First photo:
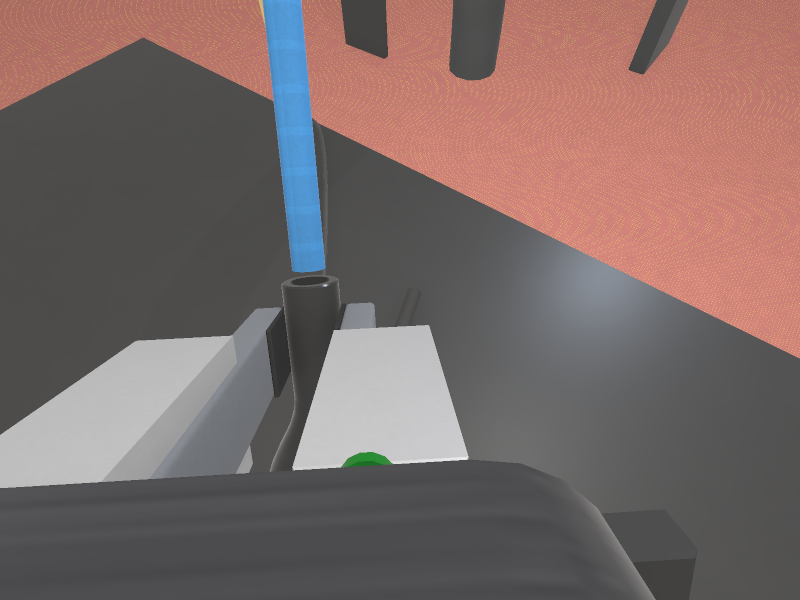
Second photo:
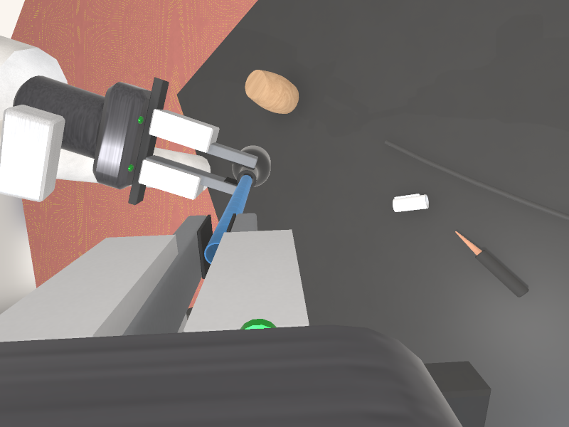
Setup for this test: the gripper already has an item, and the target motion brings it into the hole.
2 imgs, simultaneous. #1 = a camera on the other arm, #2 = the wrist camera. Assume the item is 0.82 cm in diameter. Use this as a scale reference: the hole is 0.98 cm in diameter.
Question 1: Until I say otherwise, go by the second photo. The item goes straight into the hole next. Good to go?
Yes. It's lined up and straight, so push it straight in.
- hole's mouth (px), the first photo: (310, 280)
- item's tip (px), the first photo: (308, 268)
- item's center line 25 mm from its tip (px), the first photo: (298, 164)
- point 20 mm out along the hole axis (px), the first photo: (301, 199)
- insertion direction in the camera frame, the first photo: [0.05, 0.96, 0.26]
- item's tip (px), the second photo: (246, 180)
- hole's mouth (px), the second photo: (246, 180)
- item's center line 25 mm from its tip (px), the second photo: (243, 188)
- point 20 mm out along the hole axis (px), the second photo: (244, 185)
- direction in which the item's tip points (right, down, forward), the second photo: [-0.04, -0.28, 0.96]
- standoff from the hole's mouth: 3.1 mm
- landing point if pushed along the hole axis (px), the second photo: (246, 180)
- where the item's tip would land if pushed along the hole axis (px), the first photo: (310, 280)
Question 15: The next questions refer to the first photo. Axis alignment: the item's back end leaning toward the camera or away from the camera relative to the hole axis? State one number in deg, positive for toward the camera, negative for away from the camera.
0
